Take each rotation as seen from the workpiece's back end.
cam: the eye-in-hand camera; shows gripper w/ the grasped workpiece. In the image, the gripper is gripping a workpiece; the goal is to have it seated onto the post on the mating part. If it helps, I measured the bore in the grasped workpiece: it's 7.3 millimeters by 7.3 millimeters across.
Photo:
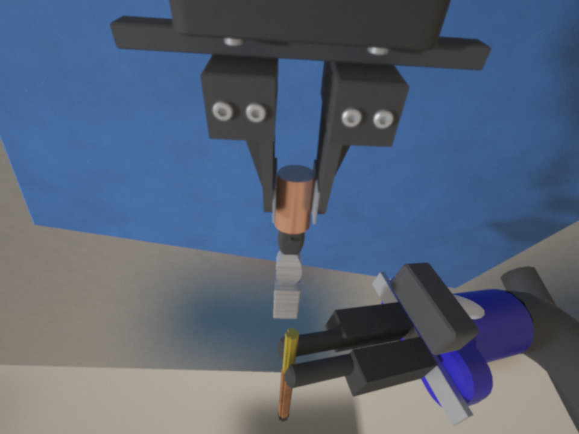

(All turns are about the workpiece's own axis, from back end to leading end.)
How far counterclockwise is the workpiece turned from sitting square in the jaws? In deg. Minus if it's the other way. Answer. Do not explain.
0
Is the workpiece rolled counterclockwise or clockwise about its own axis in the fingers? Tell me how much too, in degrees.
0 deg
